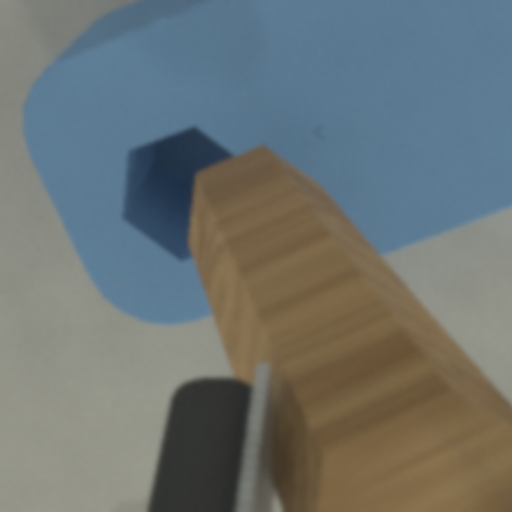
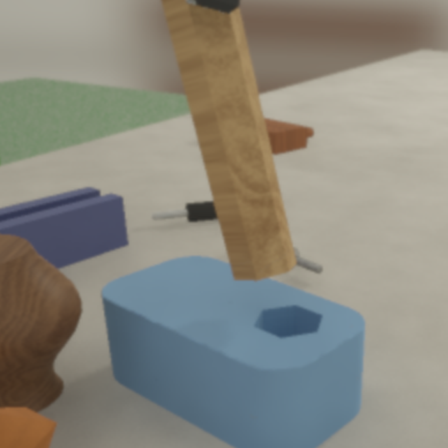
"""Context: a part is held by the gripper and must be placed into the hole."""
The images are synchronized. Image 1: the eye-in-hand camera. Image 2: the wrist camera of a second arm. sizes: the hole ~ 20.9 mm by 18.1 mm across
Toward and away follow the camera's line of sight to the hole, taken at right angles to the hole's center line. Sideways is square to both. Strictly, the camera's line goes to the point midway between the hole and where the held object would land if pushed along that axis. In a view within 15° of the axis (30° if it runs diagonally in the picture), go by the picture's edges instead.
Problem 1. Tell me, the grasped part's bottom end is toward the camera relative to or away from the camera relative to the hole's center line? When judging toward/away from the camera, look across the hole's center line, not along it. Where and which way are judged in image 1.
Toward
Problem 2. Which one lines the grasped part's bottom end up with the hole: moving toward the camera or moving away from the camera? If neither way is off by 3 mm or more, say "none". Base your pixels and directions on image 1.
Away
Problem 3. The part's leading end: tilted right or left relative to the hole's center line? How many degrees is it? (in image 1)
11° left
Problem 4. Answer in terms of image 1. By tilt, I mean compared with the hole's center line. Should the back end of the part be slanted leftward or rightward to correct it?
It should be slanted leftward.
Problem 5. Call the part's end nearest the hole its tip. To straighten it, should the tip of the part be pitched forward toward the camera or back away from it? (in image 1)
The tip should be pitched forward toward the camera.
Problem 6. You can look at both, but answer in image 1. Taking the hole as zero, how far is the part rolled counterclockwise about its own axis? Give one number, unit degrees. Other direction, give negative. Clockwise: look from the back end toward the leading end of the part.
-1
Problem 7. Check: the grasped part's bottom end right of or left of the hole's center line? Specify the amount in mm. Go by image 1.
9.4 mm right
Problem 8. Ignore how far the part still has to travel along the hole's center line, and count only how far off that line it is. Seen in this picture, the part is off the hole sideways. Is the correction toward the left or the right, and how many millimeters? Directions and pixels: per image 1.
Toward the left, 9.4 mm
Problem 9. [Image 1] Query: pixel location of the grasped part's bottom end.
(254, 214)
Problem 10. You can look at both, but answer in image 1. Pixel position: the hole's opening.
(187, 195)
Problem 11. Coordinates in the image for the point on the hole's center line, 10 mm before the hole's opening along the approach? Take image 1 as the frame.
(175, 221)
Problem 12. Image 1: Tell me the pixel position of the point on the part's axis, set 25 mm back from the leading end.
(285, 268)
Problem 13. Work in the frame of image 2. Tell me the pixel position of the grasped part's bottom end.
(266, 271)
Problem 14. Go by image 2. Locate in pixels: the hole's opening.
(288, 320)
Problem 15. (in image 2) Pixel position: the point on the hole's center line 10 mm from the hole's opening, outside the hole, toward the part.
(288, 289)
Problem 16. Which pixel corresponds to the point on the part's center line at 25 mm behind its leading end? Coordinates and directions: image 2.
(245, 185)
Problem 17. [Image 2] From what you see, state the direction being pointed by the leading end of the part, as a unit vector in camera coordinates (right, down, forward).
[0.18, 0.93, 0.31]
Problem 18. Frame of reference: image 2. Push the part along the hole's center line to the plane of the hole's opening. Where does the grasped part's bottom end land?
(266, 307)
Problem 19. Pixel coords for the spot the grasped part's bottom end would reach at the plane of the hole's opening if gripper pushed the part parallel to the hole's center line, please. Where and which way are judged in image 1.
(263, 184)
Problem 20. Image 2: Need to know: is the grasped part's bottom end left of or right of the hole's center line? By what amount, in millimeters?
6.4 mm left
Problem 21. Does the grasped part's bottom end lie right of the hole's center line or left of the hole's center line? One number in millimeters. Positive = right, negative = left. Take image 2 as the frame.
-6.4
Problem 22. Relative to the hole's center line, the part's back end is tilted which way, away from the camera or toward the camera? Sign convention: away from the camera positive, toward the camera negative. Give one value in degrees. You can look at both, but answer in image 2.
10
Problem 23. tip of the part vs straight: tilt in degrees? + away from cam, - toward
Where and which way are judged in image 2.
-10°
